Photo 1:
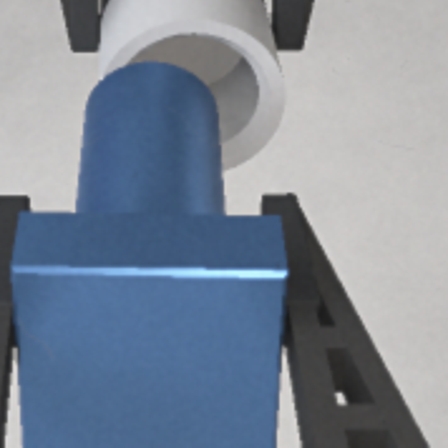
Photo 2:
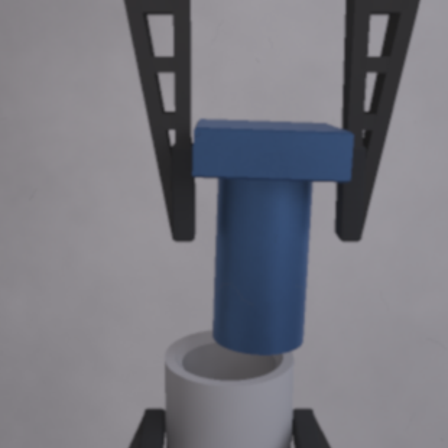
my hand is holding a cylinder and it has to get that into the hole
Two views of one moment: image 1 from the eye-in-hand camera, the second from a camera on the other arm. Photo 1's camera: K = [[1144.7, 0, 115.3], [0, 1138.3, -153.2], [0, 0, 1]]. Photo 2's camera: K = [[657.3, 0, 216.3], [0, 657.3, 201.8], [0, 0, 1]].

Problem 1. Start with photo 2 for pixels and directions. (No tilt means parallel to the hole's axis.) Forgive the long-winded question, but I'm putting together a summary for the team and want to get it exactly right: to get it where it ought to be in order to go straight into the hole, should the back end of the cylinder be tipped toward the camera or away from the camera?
Toward

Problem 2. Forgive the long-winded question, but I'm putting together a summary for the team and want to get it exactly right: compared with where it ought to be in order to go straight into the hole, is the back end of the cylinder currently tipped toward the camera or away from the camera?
Away

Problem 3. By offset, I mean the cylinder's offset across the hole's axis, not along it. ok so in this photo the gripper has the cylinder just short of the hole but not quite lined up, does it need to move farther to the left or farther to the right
farther to the left

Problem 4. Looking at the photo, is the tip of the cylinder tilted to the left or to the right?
To the left.
